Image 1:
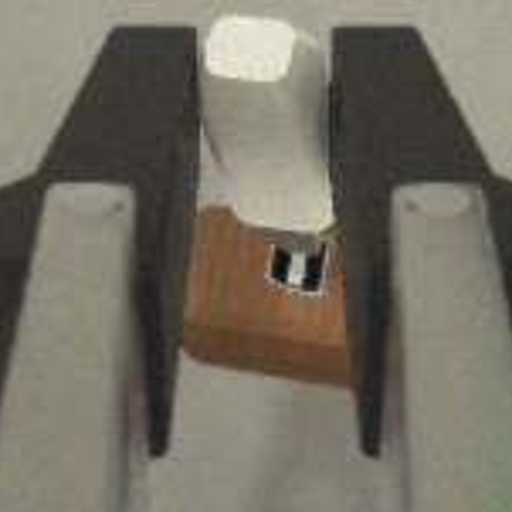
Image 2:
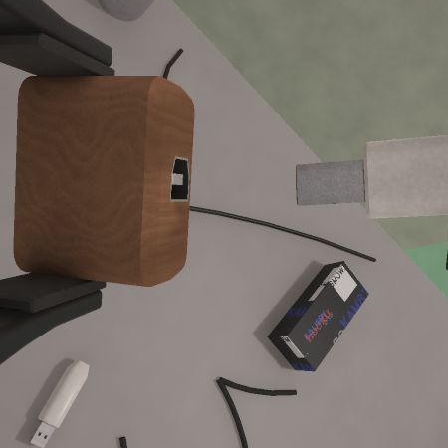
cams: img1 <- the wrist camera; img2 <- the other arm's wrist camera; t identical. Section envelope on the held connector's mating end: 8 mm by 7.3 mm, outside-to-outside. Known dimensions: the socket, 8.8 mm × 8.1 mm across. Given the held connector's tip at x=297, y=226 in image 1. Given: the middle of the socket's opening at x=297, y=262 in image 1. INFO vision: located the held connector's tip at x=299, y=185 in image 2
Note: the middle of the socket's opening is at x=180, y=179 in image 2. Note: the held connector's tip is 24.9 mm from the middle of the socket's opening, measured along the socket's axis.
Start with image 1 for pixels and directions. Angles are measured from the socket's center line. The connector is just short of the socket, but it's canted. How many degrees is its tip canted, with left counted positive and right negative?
-7°
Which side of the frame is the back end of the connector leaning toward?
Left
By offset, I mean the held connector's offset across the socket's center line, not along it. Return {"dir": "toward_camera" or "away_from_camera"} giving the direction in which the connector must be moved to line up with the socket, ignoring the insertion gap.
{"dir": "away_from_camera"}
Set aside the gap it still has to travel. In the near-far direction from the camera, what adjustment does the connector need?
Move it farther from the camera.
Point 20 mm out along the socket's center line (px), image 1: x=301, y=217
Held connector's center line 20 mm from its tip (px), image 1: x=280, y=164
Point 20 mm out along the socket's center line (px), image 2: x=276, y=185
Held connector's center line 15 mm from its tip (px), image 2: x=383, y=180
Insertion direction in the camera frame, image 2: [-0.96, -0.08, 0.27]
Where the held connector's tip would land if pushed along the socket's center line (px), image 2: x=174, y=178
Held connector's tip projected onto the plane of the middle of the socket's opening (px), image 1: x=293, y=282
